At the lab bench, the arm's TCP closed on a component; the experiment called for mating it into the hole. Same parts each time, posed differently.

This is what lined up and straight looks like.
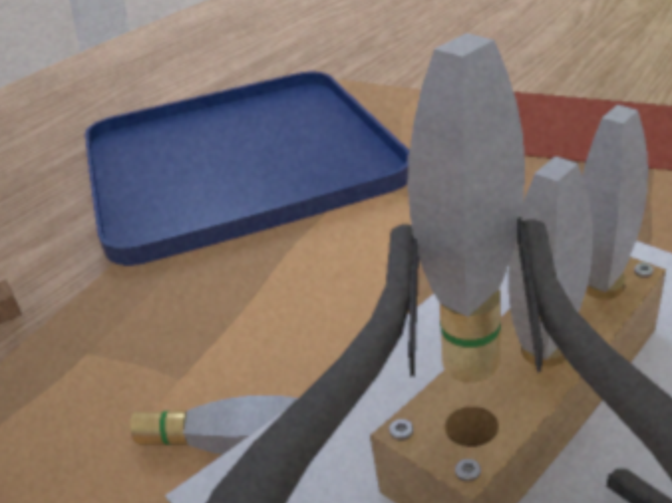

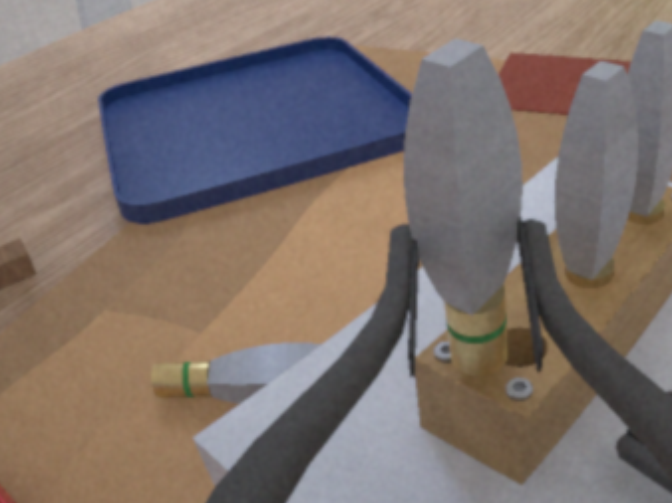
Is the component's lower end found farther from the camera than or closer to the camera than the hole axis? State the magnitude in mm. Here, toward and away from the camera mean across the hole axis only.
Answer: closer, 5.5 mm

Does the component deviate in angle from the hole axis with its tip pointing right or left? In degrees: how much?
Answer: right, 2°
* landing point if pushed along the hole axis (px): (479, 364)

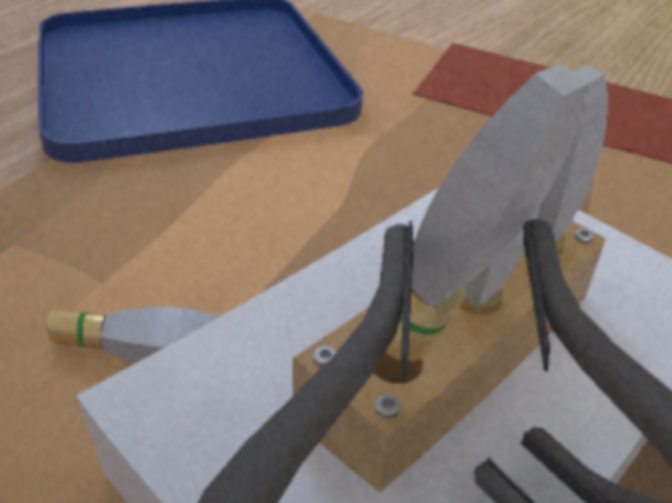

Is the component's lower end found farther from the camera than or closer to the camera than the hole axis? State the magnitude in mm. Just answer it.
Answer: closer, 3.0 mm

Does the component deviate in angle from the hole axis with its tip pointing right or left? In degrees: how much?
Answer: left, 15°
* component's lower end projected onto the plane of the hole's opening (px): (396, 372)

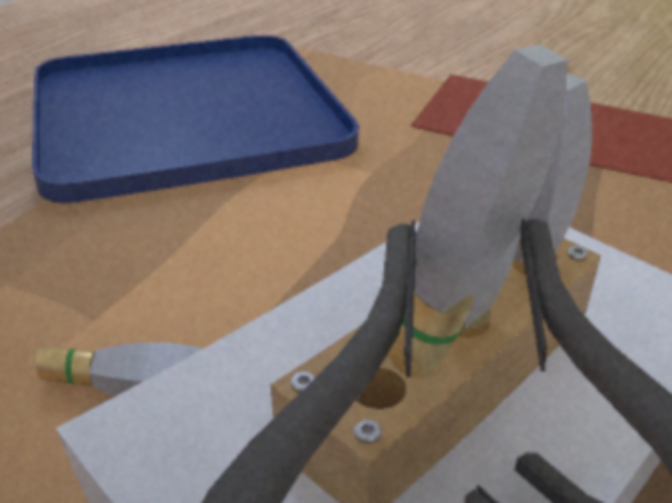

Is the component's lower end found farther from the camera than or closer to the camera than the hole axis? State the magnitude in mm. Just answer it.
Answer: farther, 0.6 mm

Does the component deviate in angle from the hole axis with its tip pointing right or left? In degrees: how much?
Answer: left, 13°
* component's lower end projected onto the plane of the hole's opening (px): (411, 388)

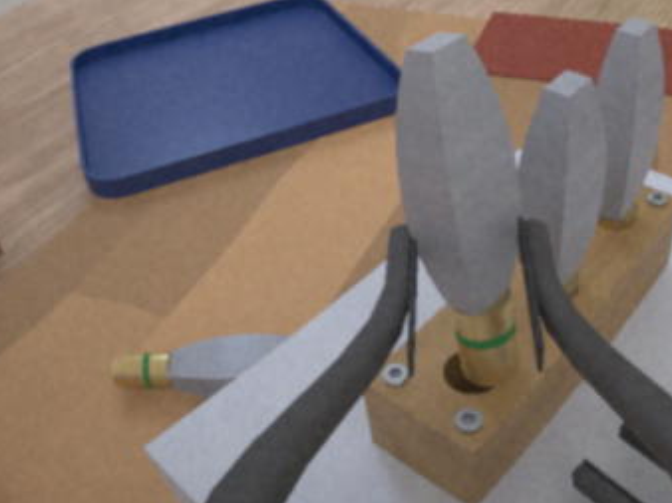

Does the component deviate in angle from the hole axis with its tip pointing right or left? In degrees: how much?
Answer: right, 8°
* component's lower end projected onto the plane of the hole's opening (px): (492, 370)

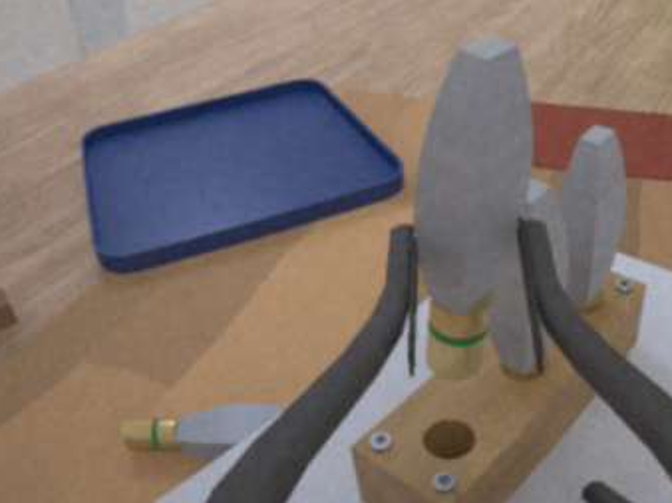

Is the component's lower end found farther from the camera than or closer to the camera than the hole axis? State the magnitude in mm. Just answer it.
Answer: closer, 0.1 mm

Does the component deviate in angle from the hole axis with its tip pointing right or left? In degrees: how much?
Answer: left, 6°
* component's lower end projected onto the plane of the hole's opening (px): (456, 439)

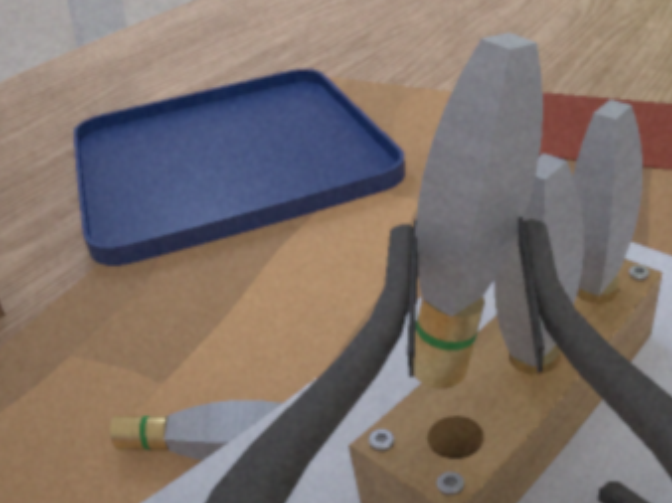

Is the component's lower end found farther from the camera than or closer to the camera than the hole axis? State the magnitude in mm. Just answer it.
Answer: farther, 4.7 mm

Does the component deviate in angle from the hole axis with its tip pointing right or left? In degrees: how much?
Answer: left, 12°
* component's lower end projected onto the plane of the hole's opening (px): (440, 422)
